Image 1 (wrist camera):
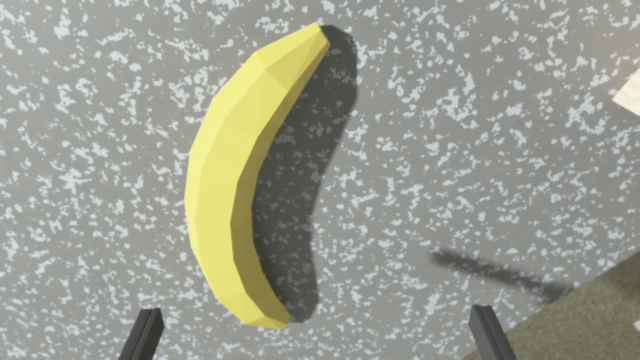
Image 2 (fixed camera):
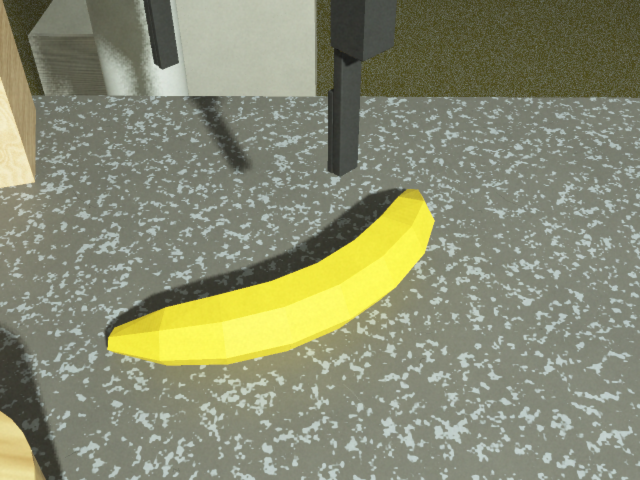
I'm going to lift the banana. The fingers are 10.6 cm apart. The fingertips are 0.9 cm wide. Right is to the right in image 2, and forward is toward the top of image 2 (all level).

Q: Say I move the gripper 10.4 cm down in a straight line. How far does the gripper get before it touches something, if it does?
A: About 6.1 cm
